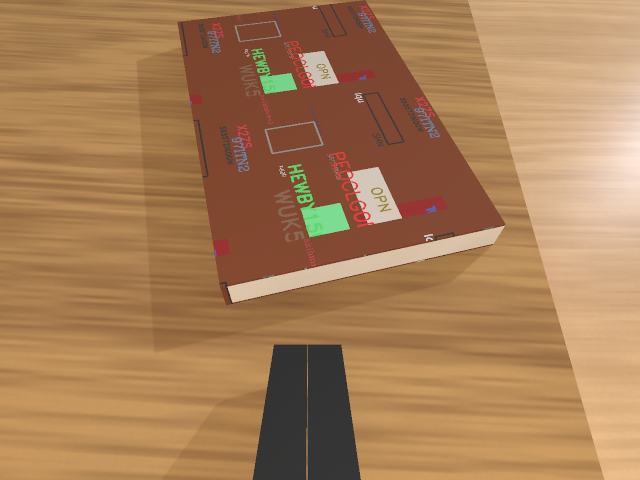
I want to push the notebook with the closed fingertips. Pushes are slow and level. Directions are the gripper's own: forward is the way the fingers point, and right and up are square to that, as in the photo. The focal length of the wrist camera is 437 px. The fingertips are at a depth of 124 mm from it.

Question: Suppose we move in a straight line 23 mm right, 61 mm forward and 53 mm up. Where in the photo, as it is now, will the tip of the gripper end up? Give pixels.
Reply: (366, 157)

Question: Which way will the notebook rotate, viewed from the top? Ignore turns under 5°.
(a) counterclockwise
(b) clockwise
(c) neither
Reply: a
